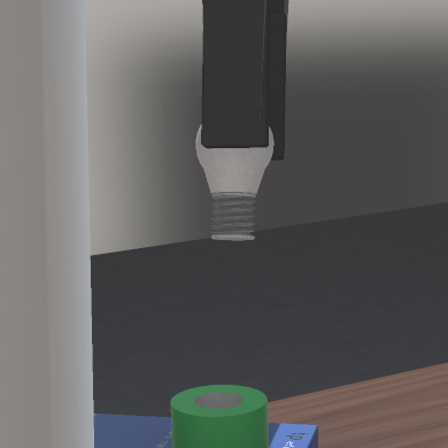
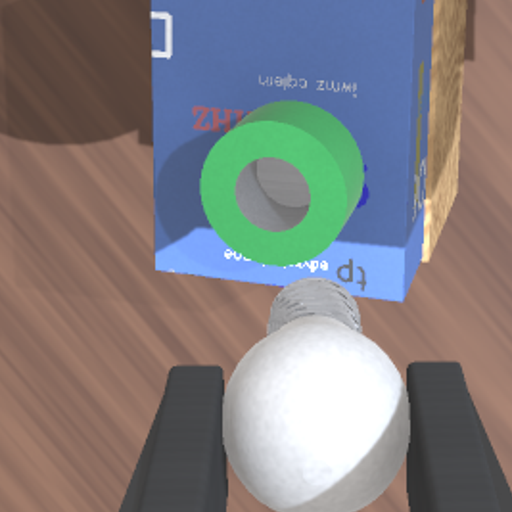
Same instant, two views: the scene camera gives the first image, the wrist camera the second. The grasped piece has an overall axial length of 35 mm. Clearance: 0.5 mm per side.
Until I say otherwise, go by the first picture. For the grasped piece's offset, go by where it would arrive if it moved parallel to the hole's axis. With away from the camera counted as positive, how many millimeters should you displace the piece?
-16.5 mm
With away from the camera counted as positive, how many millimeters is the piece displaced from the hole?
16.5 mm
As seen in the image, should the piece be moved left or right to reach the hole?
Left
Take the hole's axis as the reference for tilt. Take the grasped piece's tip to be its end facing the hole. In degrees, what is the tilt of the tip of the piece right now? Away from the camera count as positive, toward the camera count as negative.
-14.7°
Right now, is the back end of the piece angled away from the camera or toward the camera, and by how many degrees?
Away from the camera, 14.7 degrees
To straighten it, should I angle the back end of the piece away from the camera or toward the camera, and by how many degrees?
Toward the camera, 14.7 degrees
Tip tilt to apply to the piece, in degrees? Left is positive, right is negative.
-3.2°
